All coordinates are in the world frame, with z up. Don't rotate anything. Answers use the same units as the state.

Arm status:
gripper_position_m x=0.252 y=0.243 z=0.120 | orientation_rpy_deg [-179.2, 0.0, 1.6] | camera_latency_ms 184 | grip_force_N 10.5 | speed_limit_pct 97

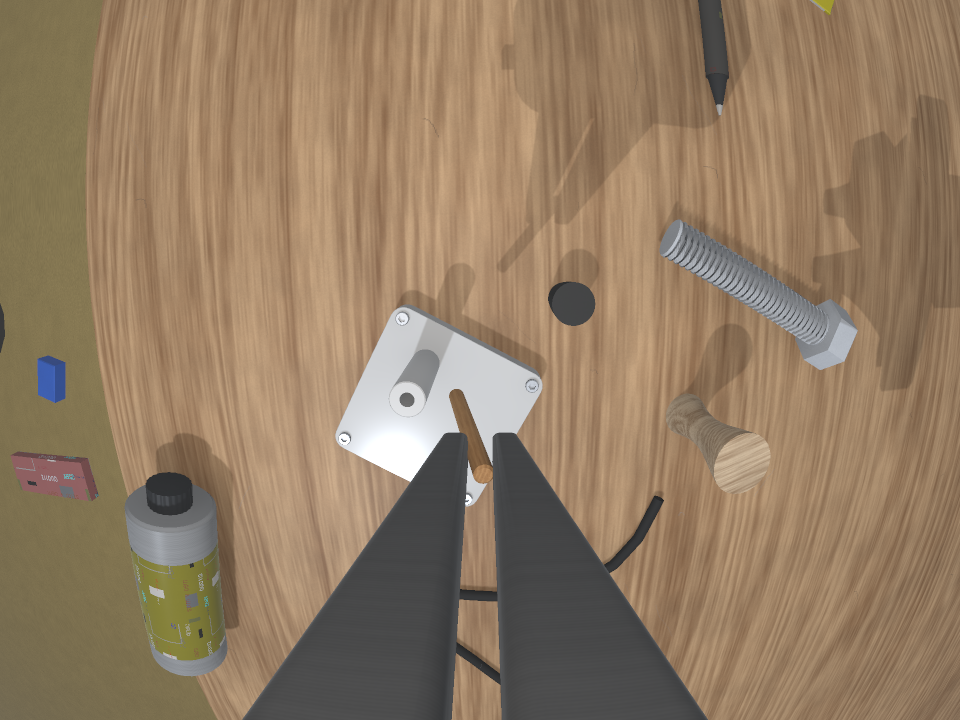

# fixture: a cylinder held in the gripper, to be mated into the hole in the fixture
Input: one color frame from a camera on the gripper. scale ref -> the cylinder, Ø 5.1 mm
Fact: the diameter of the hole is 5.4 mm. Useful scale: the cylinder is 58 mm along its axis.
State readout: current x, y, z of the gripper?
x=0.252 y=0.243 z=0.120
